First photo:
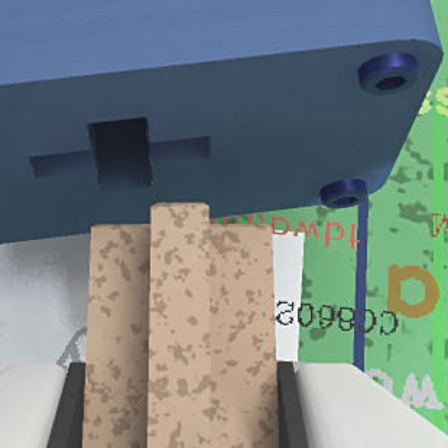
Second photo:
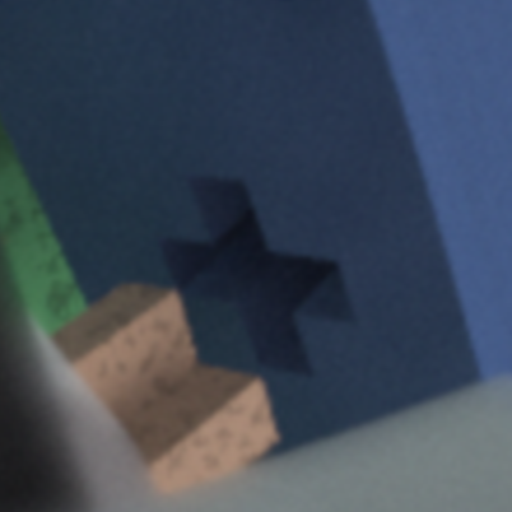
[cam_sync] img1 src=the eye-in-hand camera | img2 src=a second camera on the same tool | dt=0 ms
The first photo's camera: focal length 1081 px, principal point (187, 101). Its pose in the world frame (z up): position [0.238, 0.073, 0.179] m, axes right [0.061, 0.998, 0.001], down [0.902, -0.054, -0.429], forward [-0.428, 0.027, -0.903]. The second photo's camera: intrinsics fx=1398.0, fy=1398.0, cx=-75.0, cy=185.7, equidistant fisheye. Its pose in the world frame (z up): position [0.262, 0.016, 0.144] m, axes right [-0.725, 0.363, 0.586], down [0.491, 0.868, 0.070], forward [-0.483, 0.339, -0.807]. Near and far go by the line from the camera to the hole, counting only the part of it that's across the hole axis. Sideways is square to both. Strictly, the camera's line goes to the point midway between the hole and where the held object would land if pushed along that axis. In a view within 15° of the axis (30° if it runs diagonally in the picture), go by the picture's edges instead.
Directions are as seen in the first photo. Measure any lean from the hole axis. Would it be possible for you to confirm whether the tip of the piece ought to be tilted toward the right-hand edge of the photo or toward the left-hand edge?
It ought to be tilted toward the left-hand edge.
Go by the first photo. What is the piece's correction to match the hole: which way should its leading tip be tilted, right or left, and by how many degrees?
Left, 7 degrees
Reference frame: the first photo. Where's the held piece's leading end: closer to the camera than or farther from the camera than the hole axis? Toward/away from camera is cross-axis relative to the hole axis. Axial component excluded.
farther
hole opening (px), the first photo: (122, 157)
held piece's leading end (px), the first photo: (182, 231)
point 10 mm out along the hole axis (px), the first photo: (132, 245)
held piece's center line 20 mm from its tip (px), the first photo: (181, 422)
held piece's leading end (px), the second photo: (185, 385)
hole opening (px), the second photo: (252, 278)
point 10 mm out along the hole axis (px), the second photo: (177, 354)
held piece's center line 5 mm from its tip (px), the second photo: (144, 417)
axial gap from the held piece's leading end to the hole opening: 8.0 mm
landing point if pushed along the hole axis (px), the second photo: (242, 326)
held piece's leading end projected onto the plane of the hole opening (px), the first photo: (173, 162)
